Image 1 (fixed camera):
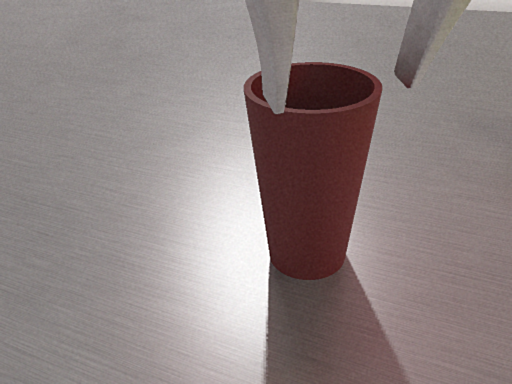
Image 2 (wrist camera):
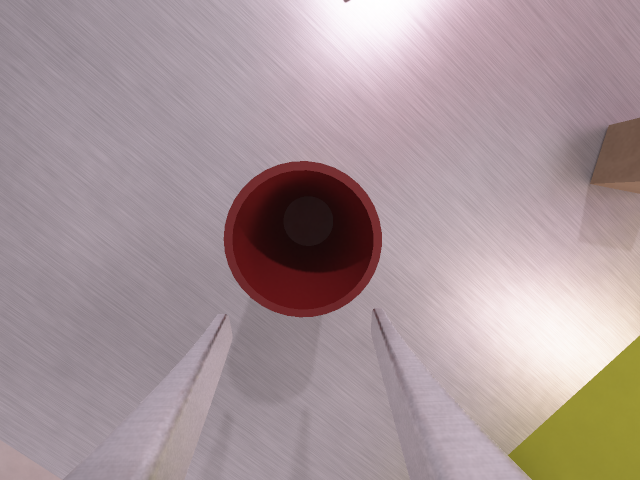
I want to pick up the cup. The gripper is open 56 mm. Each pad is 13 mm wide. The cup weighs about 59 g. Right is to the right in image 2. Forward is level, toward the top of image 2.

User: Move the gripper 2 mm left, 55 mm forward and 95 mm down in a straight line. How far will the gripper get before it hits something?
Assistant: About 16 mm
